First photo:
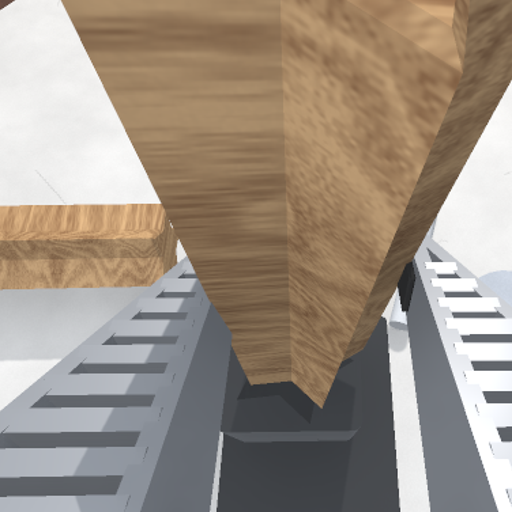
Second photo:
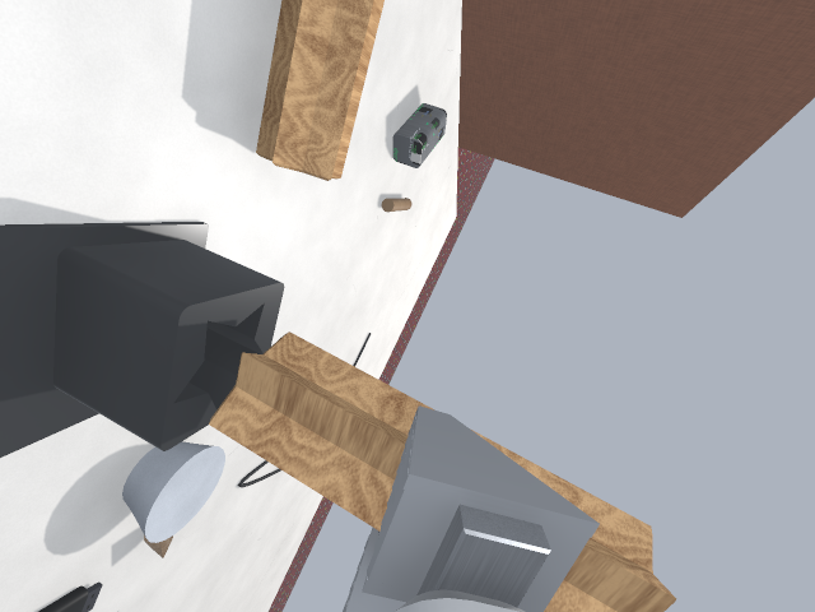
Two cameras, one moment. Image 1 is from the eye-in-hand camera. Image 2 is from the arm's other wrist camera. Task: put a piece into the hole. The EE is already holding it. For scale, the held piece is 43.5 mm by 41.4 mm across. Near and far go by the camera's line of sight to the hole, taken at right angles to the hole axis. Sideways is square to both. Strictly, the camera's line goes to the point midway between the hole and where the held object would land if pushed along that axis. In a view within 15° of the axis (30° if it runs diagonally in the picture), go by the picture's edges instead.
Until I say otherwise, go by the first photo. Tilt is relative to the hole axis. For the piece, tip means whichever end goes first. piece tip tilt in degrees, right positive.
-3.2
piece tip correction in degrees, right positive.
3.2
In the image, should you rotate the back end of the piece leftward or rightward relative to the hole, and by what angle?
Leftward, 3.2°
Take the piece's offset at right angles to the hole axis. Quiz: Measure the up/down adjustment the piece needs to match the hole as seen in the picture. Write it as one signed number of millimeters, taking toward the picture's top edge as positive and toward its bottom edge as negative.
-1.8 mm
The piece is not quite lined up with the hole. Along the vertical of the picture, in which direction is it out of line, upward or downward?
Upward
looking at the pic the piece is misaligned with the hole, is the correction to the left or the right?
to the left
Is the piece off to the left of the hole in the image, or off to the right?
It's off to the right.
